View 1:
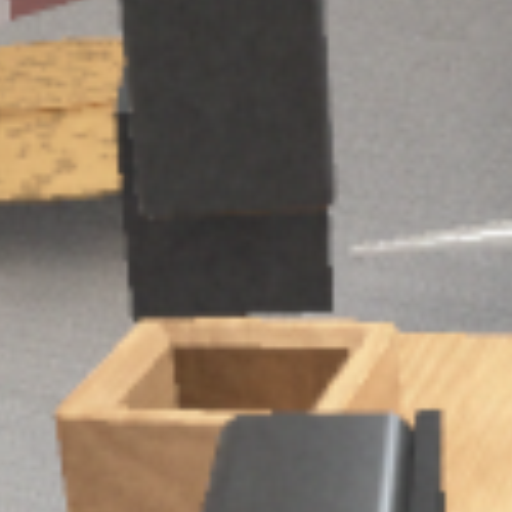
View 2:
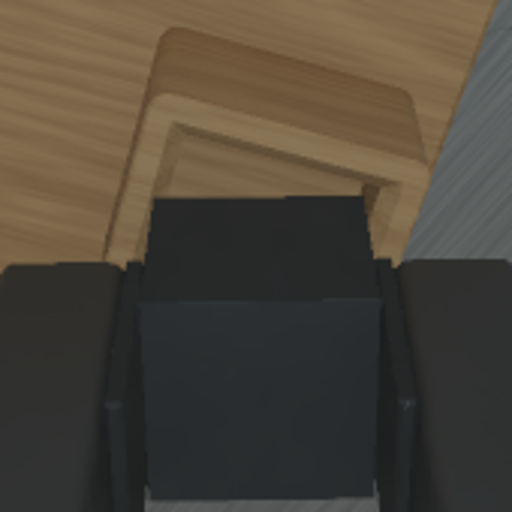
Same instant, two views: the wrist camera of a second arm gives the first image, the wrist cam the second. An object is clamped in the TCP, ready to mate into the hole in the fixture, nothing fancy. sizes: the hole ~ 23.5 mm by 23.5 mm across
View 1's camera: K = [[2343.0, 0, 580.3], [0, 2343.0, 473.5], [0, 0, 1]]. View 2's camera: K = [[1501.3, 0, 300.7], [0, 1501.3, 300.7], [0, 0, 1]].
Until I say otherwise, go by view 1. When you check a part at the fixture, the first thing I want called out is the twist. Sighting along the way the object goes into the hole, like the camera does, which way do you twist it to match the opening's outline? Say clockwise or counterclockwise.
clockwise

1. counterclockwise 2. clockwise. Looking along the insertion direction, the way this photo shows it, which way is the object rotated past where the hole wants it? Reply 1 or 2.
1

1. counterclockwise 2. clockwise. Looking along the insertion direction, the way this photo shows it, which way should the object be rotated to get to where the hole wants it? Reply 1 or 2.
2

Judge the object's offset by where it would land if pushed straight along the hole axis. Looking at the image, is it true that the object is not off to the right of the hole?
No

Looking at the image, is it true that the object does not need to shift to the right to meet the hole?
Yes
